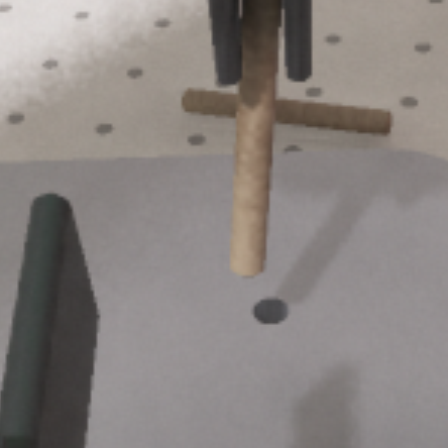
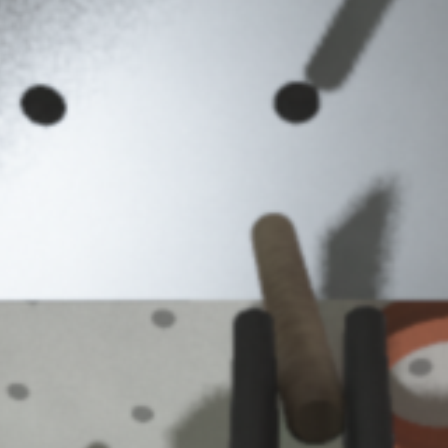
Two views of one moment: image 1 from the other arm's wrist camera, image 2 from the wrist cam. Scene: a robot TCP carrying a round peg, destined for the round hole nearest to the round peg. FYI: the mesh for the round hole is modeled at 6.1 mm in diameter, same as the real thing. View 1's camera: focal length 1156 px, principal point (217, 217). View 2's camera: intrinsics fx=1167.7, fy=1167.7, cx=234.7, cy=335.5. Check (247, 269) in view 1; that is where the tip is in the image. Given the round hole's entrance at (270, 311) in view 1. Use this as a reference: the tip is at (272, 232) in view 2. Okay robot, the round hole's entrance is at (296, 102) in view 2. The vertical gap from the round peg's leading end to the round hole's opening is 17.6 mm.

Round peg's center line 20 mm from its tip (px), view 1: (253, 151)
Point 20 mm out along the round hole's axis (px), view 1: (265, 223)
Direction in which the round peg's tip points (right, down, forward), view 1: [-0.04, 0.88, 0.48]
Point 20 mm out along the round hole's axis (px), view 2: (297, 186)
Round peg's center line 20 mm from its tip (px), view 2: (288, 298)
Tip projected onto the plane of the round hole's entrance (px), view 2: (274, 156)
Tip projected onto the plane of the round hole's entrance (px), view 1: (253, 346)
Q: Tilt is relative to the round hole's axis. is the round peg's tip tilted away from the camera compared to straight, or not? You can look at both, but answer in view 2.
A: yes
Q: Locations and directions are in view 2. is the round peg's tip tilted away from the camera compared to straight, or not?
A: yes
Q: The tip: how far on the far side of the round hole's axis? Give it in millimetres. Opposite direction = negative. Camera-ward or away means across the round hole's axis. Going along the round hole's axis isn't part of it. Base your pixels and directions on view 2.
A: +7.8
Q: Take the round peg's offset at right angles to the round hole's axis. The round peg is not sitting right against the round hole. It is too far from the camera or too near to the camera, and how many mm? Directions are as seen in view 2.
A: Too far from the camera, by 7.8 mm.
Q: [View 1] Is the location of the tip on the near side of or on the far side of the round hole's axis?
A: Near side
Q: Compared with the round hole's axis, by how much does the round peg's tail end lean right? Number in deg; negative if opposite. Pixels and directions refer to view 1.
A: +6.3
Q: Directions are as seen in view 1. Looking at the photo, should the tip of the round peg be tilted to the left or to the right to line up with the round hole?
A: To the right.
